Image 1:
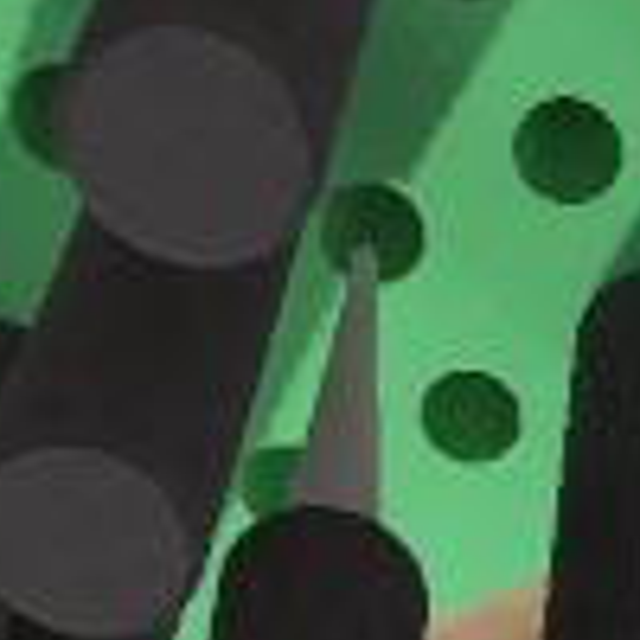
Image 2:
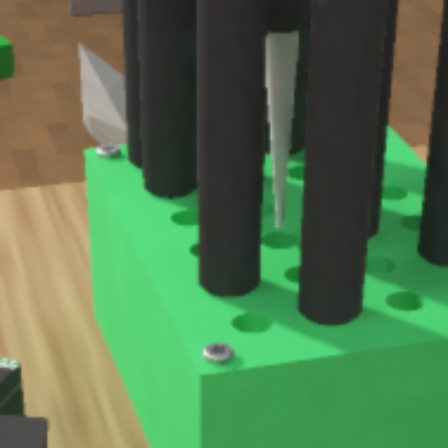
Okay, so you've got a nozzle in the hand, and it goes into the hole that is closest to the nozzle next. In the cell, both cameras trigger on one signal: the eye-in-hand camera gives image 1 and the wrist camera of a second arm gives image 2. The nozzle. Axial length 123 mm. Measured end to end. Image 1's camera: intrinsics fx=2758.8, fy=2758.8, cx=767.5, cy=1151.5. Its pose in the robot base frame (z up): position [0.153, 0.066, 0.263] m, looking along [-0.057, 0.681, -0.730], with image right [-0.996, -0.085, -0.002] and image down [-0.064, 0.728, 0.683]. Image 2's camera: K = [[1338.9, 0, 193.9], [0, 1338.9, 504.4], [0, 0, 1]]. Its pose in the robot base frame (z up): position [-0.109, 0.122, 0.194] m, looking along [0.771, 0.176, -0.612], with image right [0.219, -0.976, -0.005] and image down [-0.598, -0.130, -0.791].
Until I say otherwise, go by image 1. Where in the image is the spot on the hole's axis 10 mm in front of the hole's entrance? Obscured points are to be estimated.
(357, 290)

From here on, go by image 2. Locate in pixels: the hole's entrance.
(279, 240)

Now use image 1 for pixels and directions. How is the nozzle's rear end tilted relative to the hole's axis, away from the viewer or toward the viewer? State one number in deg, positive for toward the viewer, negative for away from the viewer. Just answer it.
0

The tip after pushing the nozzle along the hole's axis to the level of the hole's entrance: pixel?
(370, 233)

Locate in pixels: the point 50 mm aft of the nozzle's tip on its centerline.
(322, 604)

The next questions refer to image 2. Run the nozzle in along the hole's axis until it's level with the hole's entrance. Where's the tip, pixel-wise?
(279, 240)

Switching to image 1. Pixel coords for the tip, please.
(366, 253)

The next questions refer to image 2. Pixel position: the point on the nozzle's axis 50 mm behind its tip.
(281, 13)

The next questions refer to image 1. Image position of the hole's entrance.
(371, 234)

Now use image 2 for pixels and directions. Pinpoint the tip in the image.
(279, 226)

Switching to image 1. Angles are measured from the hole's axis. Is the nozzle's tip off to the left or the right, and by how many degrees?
The left, 3°

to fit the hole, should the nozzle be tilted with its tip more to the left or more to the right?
right

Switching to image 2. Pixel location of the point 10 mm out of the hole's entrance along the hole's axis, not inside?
(280, 201)

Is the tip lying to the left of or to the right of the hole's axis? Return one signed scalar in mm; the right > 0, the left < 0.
0
